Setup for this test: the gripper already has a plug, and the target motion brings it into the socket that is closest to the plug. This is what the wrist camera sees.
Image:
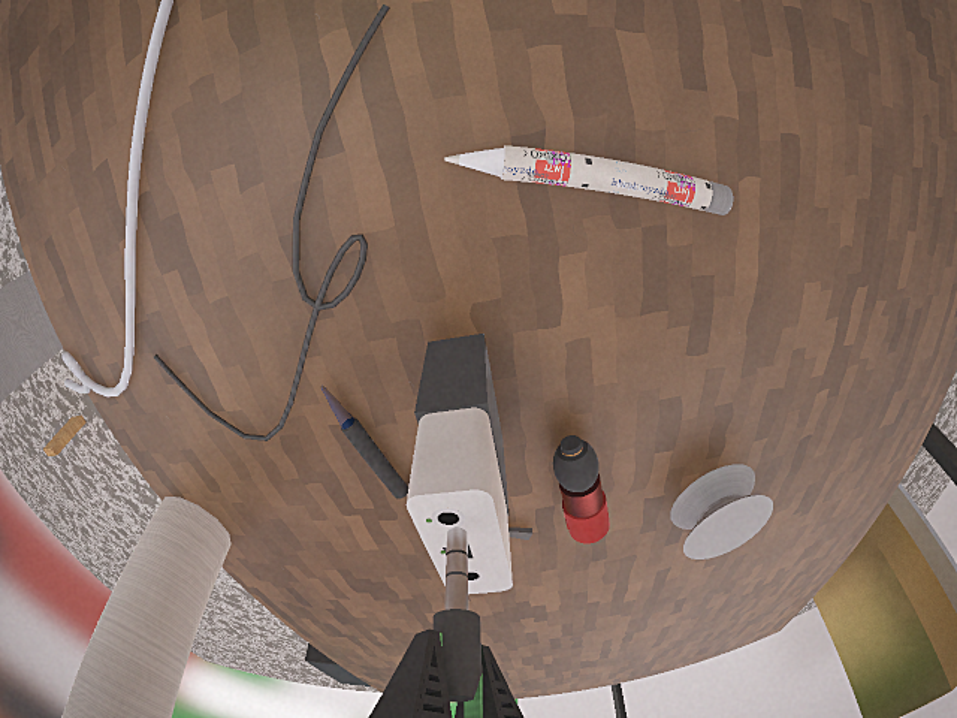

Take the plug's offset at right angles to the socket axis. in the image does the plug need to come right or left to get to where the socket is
left

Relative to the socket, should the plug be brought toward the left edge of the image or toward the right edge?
It should be brought toward the left edge.
